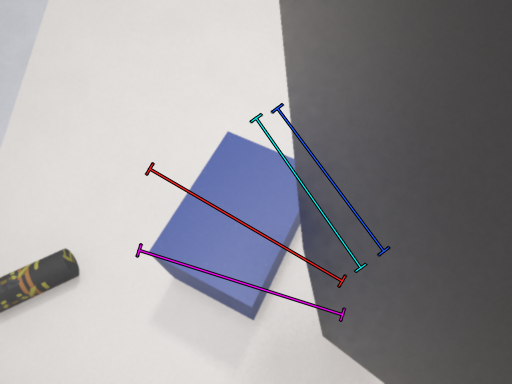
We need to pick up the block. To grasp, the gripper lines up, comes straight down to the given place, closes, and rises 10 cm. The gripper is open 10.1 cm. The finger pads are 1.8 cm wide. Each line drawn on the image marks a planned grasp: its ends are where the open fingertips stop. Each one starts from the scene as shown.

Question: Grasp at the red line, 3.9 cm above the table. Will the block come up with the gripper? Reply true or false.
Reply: true

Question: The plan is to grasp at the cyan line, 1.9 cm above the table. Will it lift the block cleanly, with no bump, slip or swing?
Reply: No.

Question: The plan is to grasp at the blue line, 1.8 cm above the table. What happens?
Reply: The fingers miss it, and close on air.
